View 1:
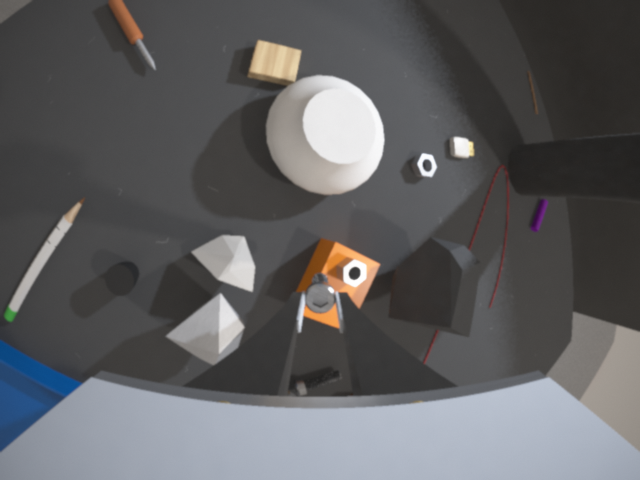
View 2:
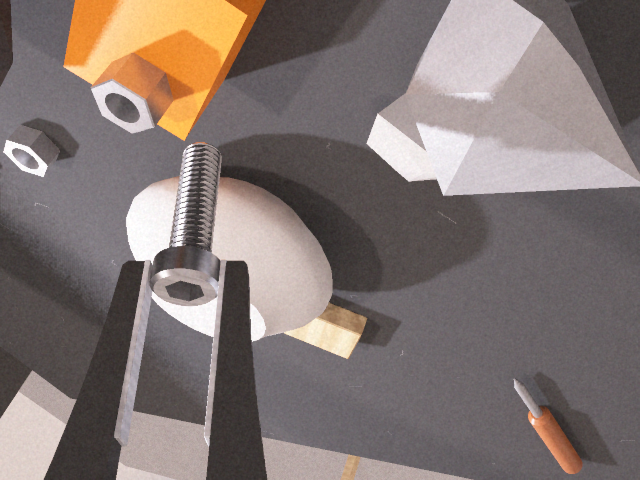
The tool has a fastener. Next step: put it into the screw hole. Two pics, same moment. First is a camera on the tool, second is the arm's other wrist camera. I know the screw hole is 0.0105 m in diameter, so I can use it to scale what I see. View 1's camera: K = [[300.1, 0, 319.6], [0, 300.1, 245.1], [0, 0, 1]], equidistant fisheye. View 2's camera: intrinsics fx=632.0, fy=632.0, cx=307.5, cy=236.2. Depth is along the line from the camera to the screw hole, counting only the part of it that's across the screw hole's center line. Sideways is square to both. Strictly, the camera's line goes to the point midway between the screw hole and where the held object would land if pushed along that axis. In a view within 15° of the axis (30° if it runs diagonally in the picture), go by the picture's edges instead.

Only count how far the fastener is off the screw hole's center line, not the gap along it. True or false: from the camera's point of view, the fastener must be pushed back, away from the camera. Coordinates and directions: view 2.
True
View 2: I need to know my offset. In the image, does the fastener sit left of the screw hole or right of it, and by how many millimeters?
Right of it, 23.5 mm
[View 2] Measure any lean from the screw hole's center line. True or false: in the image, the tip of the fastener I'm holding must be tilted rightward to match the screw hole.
True
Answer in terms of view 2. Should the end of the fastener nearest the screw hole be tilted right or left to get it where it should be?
right
